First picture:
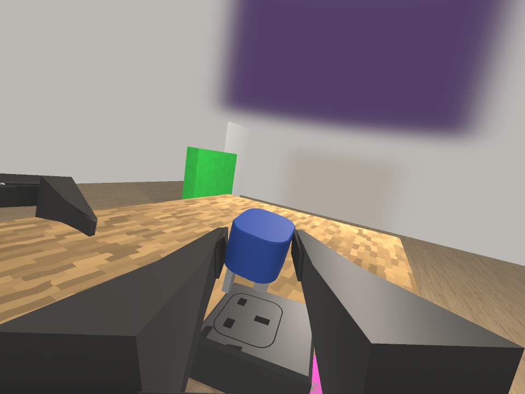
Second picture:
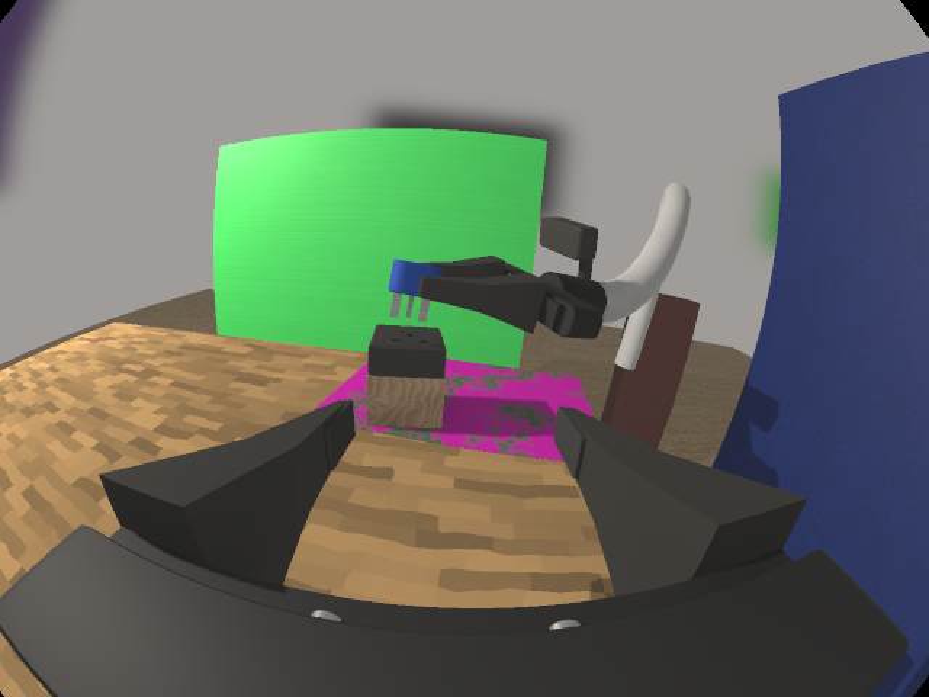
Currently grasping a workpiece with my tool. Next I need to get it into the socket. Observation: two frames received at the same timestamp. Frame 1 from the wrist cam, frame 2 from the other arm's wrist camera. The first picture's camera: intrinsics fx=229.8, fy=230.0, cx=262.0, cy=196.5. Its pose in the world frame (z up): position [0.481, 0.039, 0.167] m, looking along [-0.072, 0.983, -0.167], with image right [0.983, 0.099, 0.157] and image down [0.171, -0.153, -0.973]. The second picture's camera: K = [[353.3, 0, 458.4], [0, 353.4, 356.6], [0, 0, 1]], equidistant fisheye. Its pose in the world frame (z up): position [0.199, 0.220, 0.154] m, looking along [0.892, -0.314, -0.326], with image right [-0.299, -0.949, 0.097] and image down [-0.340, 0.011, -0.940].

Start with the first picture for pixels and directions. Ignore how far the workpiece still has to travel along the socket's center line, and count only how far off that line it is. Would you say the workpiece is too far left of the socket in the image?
Yes
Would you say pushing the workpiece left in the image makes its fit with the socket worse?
Yes
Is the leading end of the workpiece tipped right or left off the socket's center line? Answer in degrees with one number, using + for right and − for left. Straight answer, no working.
-6
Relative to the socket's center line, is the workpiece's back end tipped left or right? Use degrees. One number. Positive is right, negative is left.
6
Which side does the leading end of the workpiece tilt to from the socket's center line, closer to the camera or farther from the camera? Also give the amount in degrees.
Farther, 8°
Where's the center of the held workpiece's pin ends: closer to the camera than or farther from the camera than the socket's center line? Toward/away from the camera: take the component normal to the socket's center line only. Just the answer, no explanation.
Farther
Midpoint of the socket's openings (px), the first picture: [250, 316]
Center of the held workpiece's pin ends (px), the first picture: [248, 285]
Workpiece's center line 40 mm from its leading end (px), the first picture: [264, 228]
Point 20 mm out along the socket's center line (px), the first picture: [255, 286]
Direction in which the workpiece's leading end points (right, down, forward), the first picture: [-0.25, 0.92, 0.31]
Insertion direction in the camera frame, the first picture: [-0.16, 0.97, 0.17]
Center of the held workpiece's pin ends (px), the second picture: [408, 317]
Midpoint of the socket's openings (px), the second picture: [410, 337]
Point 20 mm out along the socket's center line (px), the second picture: [411, 314]
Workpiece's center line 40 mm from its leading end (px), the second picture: [417, 268]
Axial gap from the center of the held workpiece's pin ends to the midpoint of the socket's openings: 18 mm
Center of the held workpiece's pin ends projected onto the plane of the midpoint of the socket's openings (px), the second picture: [406, 339]
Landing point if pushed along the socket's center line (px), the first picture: [244, 310]
